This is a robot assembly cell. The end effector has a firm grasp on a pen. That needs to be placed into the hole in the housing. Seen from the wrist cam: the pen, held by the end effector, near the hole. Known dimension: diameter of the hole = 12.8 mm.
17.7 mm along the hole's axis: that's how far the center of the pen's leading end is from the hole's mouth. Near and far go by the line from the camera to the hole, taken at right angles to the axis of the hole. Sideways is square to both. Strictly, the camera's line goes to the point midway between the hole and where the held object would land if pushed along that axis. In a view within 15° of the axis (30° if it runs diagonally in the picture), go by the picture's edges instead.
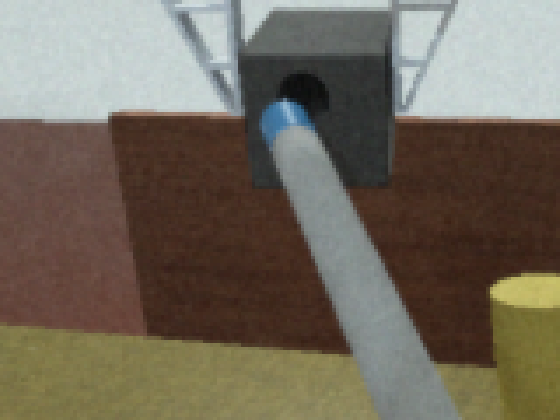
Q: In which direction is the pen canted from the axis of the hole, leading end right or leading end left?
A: left

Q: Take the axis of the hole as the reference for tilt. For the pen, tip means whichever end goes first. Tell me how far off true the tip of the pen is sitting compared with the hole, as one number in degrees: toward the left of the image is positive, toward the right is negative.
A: 18.7°

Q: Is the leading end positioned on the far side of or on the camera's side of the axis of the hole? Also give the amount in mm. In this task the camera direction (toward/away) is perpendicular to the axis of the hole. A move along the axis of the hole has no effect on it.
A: 1.8 mm to the far side

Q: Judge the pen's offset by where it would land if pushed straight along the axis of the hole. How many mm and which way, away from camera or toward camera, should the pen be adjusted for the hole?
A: 1.8 mm toward the camera.
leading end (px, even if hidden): x=284, y=121
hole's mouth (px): x=303, y=98
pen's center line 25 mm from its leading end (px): x=305, y=169
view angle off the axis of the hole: 15.9 degrees
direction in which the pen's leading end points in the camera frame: [-0.32, -0.60, 0.74]
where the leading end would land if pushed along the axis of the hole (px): x=293, y=101
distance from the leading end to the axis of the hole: 2.6 mm
